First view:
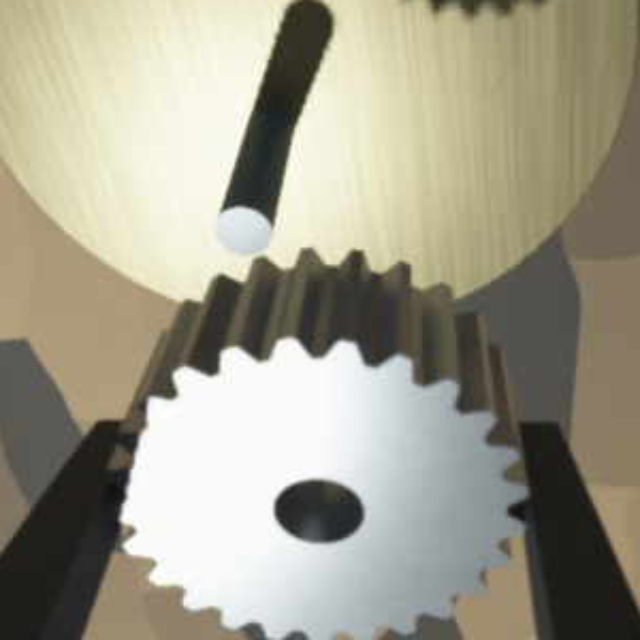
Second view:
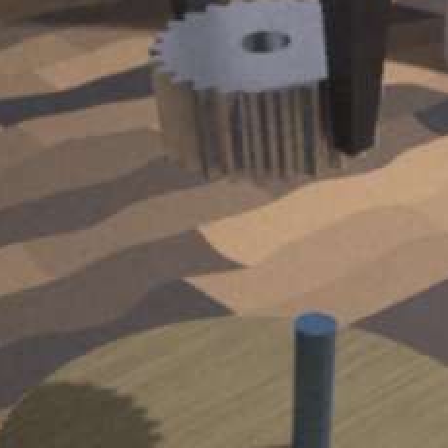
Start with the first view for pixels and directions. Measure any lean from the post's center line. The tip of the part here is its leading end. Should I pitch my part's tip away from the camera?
No.
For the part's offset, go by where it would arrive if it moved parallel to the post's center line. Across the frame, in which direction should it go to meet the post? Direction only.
left
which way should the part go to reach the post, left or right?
left
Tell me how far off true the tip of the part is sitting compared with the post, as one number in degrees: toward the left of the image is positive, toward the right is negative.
-2°
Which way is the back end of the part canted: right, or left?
It's canted left.
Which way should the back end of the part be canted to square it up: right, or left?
It should be canted right.
